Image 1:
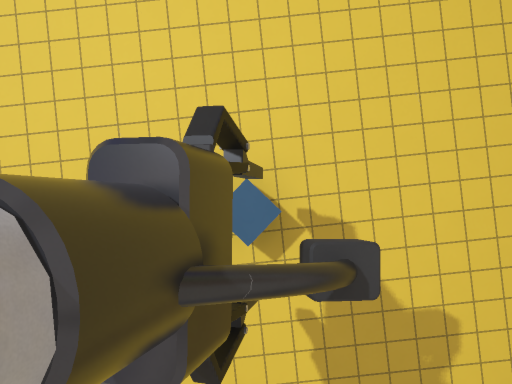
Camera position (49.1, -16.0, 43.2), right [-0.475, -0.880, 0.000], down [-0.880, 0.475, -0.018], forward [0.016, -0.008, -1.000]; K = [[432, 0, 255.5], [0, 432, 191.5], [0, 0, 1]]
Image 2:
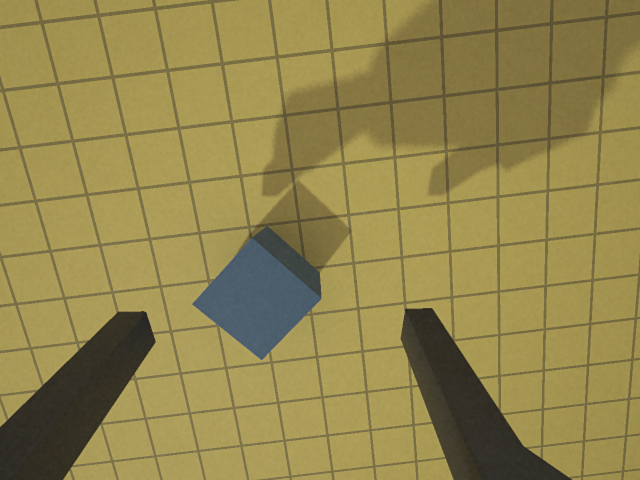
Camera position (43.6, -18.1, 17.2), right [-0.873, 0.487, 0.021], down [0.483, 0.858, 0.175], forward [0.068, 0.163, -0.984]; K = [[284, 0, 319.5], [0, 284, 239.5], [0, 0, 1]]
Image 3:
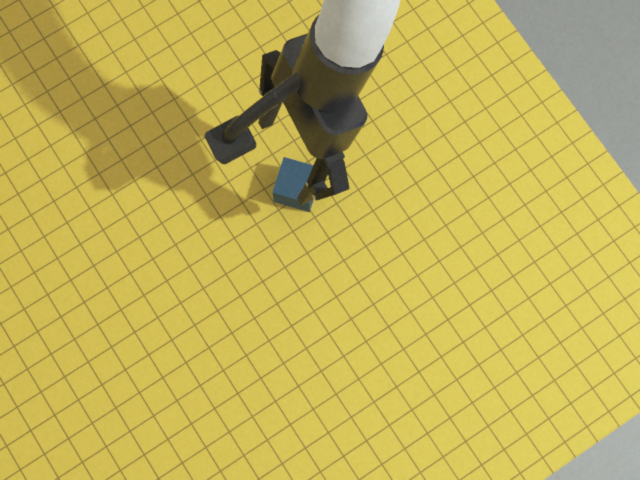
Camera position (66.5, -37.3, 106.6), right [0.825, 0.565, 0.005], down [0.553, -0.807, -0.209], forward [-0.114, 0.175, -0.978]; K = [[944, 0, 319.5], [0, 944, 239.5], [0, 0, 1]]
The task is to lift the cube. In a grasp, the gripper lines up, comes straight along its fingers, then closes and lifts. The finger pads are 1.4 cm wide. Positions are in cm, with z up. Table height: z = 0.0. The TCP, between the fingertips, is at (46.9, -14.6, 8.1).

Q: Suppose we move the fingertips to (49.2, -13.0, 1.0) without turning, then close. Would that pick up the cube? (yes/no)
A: no
